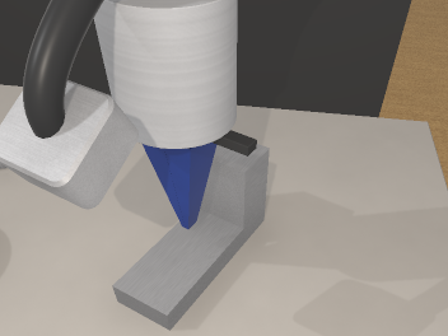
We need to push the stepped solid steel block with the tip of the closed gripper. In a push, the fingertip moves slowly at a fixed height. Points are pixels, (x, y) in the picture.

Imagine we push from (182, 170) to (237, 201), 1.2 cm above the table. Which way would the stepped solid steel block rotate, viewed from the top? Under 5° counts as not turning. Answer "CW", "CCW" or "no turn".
CW

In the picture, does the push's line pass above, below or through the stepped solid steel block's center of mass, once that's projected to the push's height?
Above it

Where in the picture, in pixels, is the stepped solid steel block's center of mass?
(211, 219)
